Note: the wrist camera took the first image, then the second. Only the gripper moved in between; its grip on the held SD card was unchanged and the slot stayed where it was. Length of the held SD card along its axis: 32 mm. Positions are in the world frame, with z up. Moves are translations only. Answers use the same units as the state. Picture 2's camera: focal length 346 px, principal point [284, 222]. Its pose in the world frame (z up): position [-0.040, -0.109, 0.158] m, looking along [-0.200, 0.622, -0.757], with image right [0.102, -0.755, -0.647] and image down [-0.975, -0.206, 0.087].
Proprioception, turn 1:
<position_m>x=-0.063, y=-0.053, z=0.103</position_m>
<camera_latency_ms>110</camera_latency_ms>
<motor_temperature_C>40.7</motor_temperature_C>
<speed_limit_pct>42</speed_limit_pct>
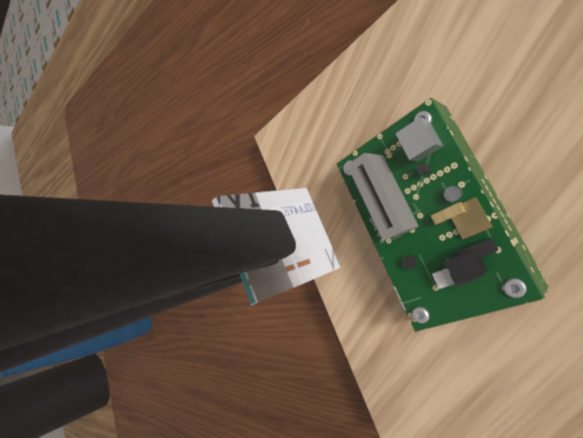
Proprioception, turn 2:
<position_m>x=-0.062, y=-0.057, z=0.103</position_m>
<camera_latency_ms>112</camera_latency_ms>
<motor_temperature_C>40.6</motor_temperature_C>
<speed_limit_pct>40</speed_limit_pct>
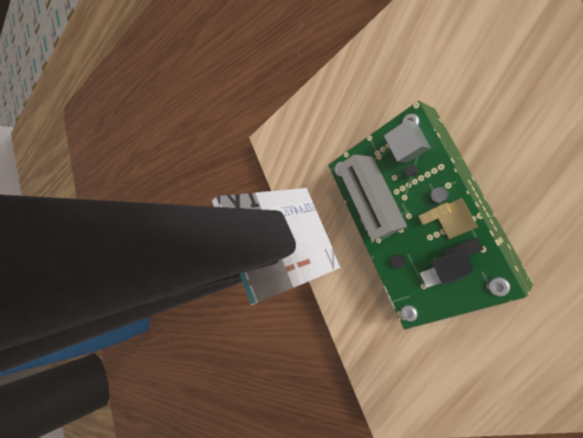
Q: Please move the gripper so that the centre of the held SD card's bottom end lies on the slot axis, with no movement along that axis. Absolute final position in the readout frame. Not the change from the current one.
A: x=-0.055, y=-0.052, z=0.103
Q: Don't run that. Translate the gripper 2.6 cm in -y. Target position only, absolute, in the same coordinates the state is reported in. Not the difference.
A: x=-0.062, y=-0.083, z=0.103
